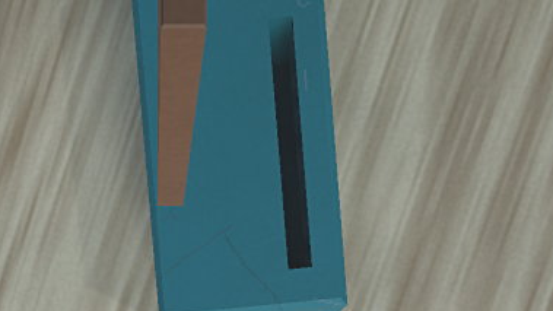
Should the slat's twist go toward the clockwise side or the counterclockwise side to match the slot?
counterclockwise
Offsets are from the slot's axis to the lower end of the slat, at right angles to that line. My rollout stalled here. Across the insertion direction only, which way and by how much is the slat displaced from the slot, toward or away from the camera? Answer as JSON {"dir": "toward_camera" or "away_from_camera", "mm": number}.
{"dir": "away_from_camera", "mm": 7}
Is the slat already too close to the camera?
No
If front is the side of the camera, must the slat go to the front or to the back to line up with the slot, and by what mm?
To the front, 7 mm.
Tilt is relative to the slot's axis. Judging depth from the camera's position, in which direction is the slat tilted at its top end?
Away from the camera's position
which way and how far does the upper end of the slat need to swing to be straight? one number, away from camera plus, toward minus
-2°
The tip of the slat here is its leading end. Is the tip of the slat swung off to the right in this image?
No.
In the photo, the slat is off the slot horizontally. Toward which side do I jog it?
The right side
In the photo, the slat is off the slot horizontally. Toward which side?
The left side
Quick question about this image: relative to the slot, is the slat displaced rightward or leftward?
It's displaced leftward.
